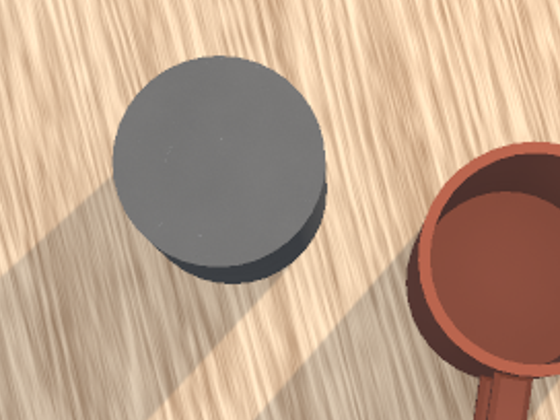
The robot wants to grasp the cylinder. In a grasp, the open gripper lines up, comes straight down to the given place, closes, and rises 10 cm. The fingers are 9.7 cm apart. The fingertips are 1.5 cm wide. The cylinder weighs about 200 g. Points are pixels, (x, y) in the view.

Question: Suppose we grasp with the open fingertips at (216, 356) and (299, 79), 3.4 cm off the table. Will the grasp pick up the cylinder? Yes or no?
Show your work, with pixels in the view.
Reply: Way in: clear.
The fingers overlap it by 3.0 cm from their tips.
Width at the pads: 6.4 cm
Once gripped, the pads press on it about 15° from head-on.
Weight: about 200 g
Center of mass: (226, 176), 1.4 cm horizontally from the middle of where it's gripped
The pads can hold that.
Answer: Yes
